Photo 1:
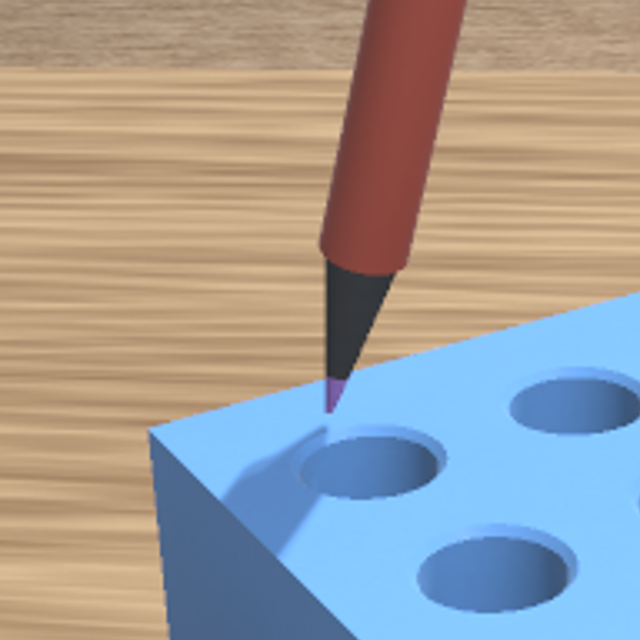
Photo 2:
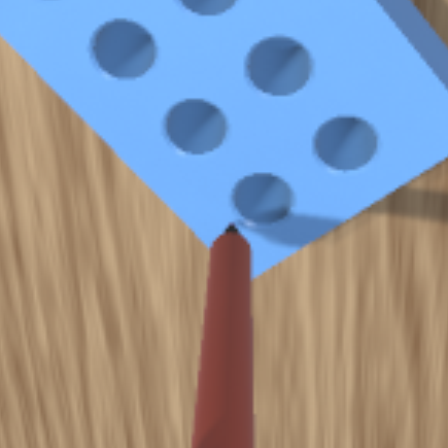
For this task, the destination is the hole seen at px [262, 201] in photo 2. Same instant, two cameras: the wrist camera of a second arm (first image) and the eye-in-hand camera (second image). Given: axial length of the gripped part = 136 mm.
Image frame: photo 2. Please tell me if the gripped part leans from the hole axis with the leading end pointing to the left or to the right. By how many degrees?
Left, 2°
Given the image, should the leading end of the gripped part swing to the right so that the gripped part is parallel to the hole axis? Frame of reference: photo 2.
Yes
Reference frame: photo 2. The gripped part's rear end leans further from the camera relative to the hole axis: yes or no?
No
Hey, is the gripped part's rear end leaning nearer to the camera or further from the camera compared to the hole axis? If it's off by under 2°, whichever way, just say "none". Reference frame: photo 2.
Nearer
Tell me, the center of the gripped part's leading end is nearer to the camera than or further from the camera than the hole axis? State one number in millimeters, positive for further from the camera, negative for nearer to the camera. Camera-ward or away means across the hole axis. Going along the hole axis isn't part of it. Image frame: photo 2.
5.2
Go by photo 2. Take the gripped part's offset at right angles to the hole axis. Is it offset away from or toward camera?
Away
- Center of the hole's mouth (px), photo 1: (369, 460)
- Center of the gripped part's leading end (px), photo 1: (329, 411)
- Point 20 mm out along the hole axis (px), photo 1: (356, 238)
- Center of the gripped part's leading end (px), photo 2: (232, 223)
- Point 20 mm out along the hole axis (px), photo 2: (258, 260)
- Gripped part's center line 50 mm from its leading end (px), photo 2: (227, 330)
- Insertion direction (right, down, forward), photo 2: [0.09, -0.50, 0.86]
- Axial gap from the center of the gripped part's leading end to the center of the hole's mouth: 1.3 mm
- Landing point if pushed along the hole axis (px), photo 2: (232, 220)
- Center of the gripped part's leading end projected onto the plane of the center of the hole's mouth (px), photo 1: (329, 424)
